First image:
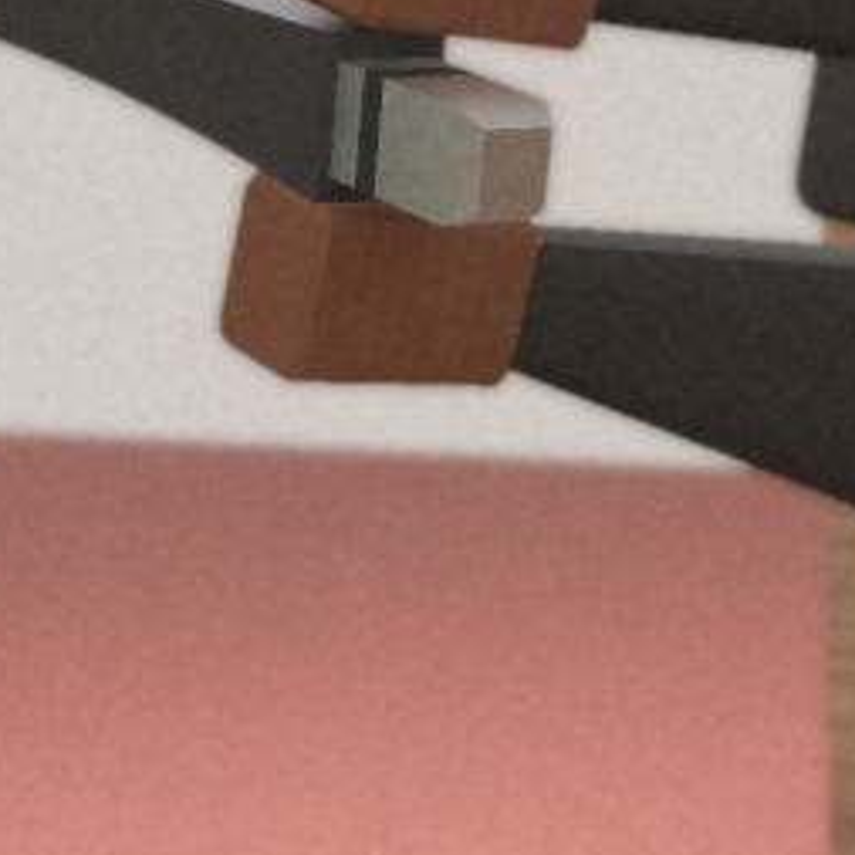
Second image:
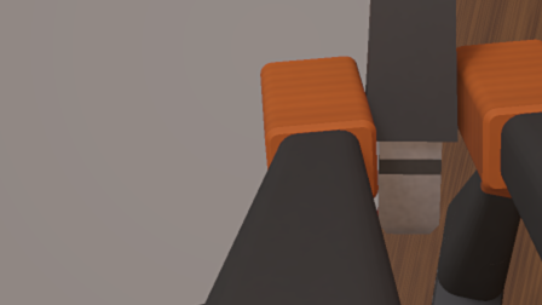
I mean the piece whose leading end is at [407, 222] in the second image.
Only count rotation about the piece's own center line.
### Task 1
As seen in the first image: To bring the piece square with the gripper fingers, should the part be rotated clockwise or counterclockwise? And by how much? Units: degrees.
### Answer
Clockwise, 7°
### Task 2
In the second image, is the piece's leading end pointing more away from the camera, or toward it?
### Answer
Away
